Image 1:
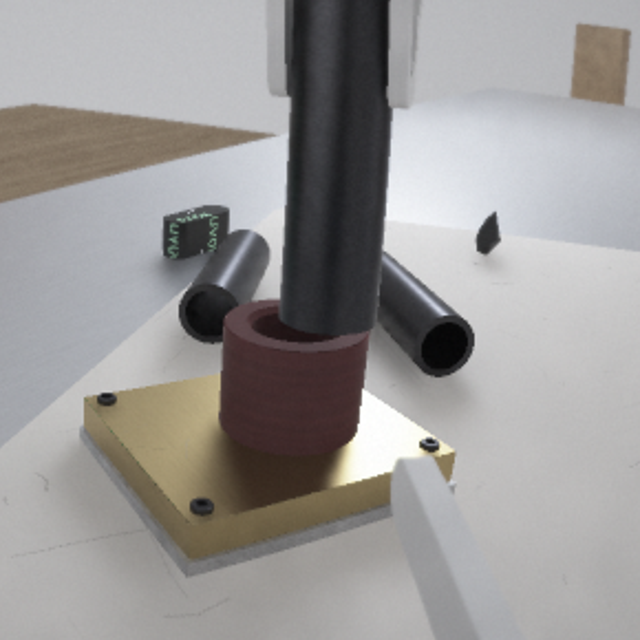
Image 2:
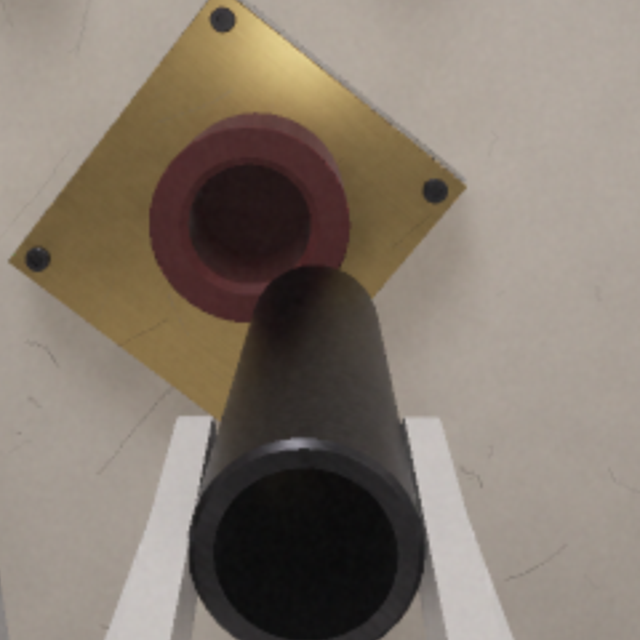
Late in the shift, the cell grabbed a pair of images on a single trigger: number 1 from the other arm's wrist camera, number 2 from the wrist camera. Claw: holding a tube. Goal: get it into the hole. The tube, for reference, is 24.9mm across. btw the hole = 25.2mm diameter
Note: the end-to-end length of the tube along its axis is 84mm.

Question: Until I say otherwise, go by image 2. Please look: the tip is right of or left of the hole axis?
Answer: Right

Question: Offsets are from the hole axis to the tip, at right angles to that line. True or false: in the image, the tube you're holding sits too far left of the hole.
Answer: False

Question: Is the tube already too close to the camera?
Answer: No

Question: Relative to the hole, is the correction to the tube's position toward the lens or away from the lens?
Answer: Toward the lens

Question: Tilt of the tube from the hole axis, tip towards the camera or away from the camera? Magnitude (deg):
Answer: Away, 2°

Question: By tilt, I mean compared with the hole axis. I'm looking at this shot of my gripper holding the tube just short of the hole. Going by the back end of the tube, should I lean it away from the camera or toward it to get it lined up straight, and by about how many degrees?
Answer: Away from the camera, 2°

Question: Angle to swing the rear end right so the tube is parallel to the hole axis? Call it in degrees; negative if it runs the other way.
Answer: 1

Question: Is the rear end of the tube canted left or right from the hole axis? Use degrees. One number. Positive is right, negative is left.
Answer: -1

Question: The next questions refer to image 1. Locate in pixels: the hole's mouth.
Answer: (297, 323)

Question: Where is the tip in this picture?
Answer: (327, 318)

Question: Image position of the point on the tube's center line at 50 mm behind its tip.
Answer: (340, 120)

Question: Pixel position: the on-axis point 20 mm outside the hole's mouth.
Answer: (302, 254)

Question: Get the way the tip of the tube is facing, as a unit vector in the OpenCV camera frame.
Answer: [-0.02, 0.97, 0.24]

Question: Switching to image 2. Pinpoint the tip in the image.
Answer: (315, 327)

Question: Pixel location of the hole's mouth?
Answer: (249, 226)

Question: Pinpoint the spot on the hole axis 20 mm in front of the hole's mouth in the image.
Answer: (242, 250)

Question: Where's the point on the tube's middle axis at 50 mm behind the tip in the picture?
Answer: (310, 427)

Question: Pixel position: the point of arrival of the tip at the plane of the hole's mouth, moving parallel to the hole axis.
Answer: (314, 311)

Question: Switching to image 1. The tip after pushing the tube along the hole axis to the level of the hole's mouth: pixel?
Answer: (324, 354)
